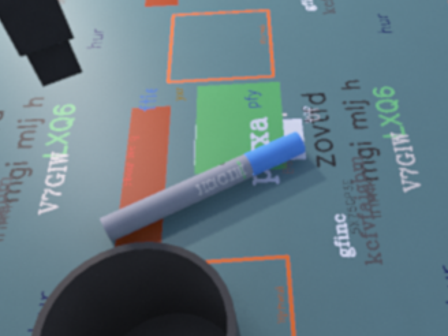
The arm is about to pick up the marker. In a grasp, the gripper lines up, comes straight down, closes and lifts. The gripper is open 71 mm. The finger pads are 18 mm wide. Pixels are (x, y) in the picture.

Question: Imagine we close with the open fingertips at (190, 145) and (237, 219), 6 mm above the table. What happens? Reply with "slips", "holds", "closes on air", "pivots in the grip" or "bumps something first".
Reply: holds
